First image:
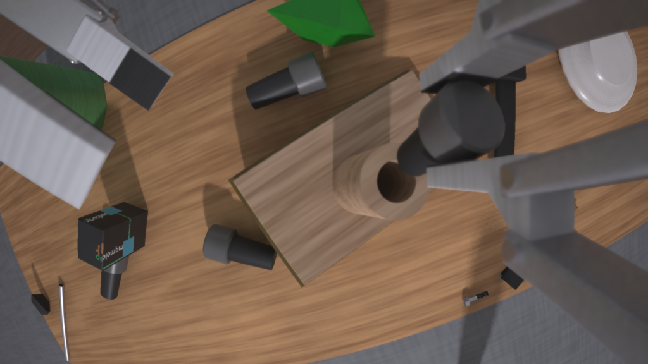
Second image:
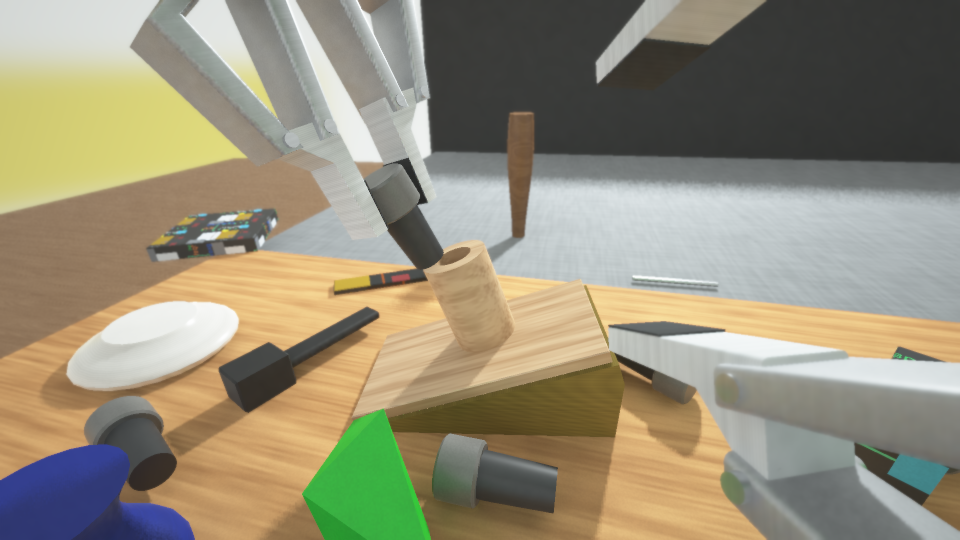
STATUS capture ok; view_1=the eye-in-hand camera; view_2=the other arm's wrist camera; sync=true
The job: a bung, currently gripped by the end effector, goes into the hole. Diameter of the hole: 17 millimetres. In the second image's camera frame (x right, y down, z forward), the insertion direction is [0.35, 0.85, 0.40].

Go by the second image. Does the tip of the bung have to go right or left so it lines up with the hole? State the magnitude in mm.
10.5 mm right
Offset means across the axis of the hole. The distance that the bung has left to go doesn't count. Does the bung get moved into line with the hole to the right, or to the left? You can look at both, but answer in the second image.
right
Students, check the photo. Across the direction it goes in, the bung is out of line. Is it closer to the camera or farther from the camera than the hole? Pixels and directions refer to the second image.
Closer
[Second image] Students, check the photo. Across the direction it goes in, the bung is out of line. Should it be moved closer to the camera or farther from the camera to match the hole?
Farther
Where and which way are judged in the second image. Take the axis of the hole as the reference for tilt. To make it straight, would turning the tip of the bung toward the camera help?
Yes
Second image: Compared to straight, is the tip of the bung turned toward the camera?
No
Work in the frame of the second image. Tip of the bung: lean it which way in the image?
Left
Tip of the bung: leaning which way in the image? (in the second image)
Right
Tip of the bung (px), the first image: x=414, y=158
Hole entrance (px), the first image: x=397, y=181
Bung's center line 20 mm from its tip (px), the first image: x=438, y=140
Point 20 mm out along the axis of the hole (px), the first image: x=421, y=179
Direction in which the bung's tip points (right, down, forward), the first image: [-0.18, 0.24, 0.96]
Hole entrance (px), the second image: x=453, y=255
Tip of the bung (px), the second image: x=429, y=258
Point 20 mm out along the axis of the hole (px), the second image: x=436, y=216
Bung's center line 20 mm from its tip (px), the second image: x=406, y=223
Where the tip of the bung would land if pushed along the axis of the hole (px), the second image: x=432, y=266
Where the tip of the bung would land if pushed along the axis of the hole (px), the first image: x=409, y=159
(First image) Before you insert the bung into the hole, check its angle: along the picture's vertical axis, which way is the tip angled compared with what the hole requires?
Down
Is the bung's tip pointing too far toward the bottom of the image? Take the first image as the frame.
Yes
